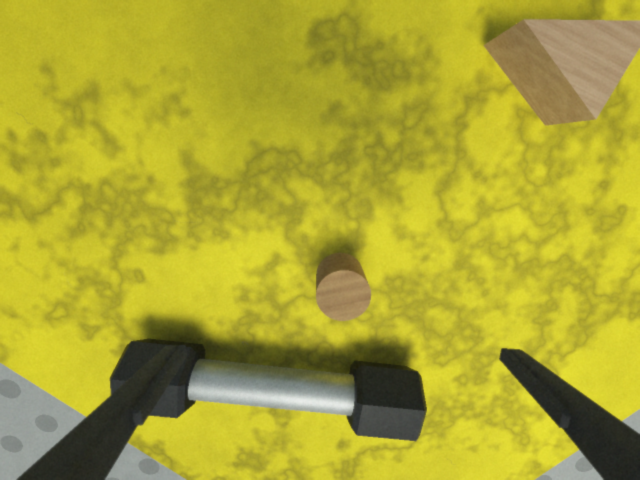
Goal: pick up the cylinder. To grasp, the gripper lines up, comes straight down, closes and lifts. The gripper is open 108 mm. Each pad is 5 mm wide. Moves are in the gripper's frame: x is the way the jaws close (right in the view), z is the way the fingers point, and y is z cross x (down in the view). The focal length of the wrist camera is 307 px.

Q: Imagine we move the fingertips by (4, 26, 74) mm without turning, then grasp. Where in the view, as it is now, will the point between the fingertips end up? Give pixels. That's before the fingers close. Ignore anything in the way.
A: (338, 312)

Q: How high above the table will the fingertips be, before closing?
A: 18 mm

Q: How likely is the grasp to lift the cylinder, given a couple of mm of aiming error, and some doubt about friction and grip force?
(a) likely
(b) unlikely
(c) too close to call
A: b

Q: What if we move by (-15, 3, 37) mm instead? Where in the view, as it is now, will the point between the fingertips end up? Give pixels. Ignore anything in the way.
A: (304, 307)

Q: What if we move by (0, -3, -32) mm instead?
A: (355, 423)

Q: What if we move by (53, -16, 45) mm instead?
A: (448, 263)

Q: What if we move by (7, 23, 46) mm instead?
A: (349, 334)

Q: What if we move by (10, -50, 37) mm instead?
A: (364, 193)
